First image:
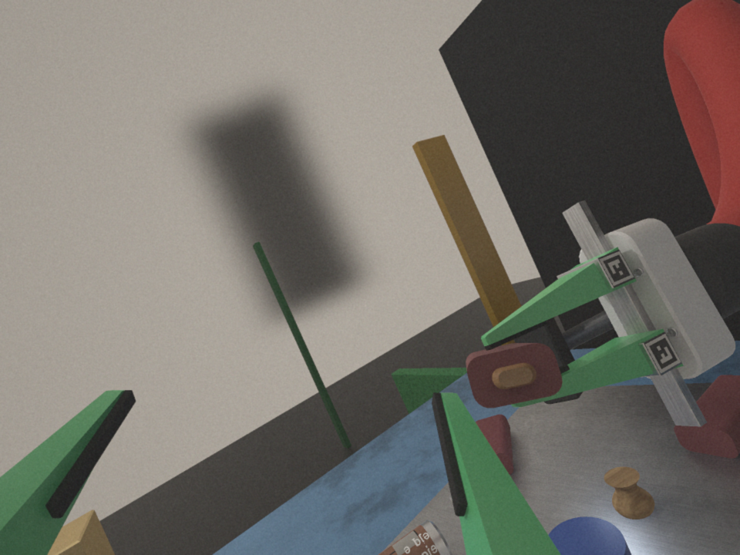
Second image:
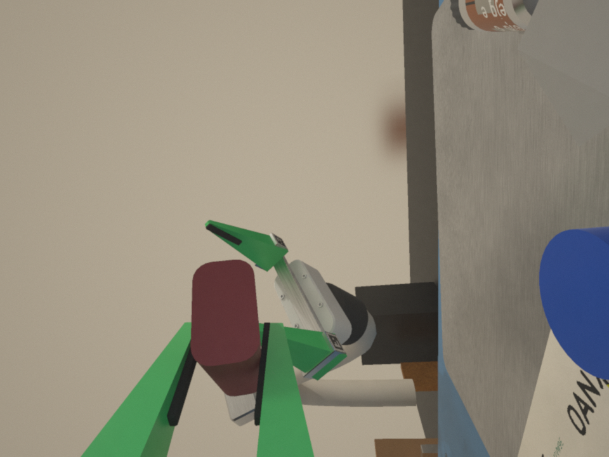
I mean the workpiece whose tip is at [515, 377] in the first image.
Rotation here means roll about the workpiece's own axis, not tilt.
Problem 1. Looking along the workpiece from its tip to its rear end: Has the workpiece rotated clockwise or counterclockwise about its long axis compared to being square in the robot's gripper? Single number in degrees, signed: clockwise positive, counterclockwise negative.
+9

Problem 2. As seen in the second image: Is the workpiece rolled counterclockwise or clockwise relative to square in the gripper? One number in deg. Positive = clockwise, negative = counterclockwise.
-9

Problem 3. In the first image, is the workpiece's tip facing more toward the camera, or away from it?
toward

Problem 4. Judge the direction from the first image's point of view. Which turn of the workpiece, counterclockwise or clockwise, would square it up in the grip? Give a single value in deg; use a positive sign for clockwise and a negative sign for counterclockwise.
-9
